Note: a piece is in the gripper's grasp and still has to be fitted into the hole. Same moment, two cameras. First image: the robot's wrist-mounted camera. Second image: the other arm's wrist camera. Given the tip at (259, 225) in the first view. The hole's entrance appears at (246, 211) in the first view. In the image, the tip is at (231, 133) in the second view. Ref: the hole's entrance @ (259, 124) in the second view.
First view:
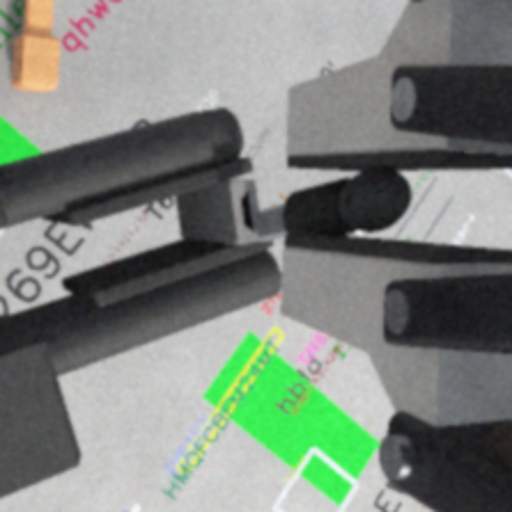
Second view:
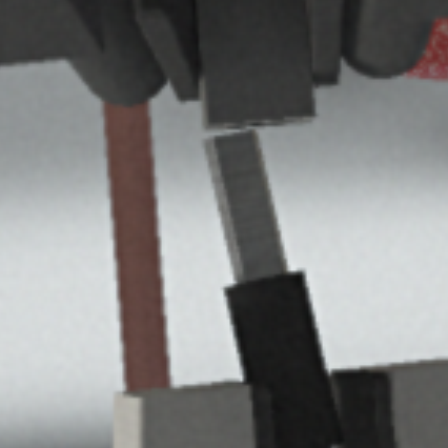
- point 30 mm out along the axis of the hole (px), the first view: (347, 217)
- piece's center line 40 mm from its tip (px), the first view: (397, 194)
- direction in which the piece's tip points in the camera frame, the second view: [-0.22, -0.97, 0.10]
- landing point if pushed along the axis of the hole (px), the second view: (230, 128)
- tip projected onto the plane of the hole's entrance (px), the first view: (257, 225)
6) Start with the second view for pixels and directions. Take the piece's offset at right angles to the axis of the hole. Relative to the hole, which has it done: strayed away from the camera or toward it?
away
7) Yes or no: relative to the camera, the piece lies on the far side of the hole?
Yes
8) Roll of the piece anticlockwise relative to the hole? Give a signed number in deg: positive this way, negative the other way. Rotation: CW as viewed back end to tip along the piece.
-11
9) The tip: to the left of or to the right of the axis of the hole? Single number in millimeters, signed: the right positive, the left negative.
-2.5
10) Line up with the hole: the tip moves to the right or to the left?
right
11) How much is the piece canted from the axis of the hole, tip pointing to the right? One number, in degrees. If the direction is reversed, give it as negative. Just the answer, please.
-7
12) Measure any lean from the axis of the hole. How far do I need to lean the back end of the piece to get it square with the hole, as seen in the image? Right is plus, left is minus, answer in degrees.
-7°
